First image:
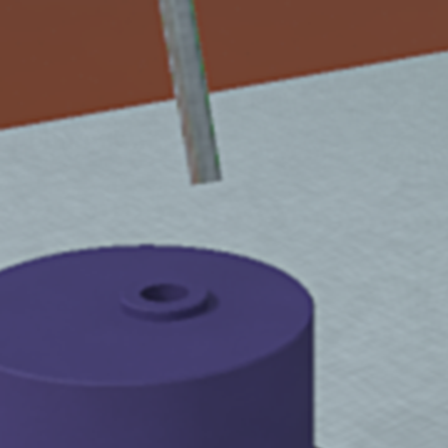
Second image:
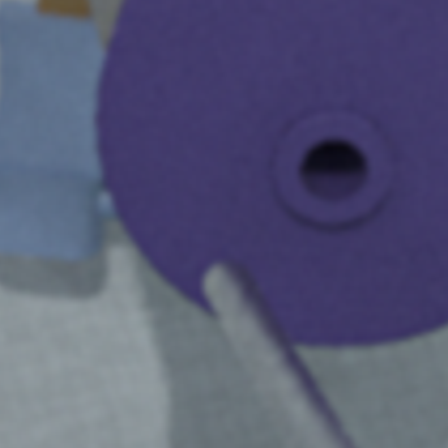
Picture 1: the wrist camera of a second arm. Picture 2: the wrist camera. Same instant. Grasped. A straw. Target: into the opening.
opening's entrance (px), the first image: (164, 293)
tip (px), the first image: (206, 182)
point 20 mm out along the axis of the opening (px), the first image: (160, 189)
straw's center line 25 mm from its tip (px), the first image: (181, 33)
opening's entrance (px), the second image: (333, 170)
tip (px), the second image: (227, 283)
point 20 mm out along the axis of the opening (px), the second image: (339, 237)
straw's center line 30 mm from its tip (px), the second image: (299, 408)
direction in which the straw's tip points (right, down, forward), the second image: [-0.37, -0.26, 0.89]
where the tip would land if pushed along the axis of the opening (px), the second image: (233, 194)
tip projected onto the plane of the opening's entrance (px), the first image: (210, 314)
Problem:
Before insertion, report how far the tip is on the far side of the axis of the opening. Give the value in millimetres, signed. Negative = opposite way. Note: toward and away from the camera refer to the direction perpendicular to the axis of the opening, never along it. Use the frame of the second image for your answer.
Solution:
3.1
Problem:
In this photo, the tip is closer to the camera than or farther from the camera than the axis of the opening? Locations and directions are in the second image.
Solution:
farther
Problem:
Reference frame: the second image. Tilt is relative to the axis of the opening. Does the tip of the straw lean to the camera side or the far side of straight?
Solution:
It leans to the far side, by 2°.
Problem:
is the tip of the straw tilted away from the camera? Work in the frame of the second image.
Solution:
yes
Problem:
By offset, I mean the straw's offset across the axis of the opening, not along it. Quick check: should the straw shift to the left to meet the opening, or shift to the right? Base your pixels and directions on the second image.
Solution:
It should shift to the right.
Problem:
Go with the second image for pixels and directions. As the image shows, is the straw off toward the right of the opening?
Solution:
No
